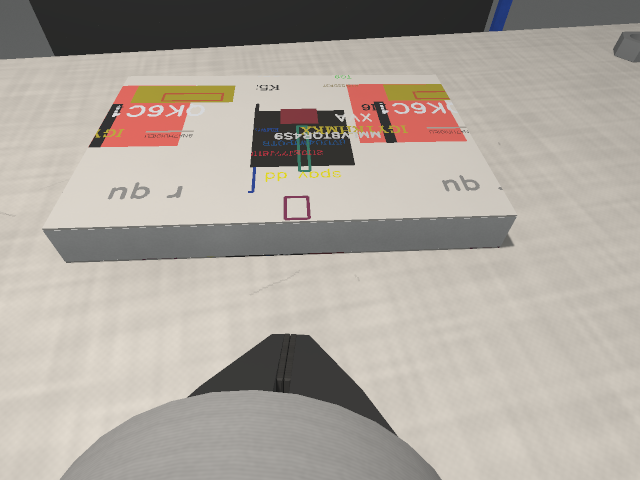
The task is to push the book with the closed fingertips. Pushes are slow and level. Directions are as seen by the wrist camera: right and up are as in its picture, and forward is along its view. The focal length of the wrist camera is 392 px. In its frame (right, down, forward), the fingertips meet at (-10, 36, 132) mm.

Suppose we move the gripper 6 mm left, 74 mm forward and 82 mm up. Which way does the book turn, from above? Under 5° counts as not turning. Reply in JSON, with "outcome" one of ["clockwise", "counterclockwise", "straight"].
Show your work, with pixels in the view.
The push goes from (290, 348) to (288, 153).
In the view, it goes mostly up.
The center of mass is at (287, 150). Projected to the push's height, it's at (288, 157).
The push's line passes through the center of mass.
Pushing up, through the center of mass, slides it with almost no turn.
Answer: {"outcome": "straight"}
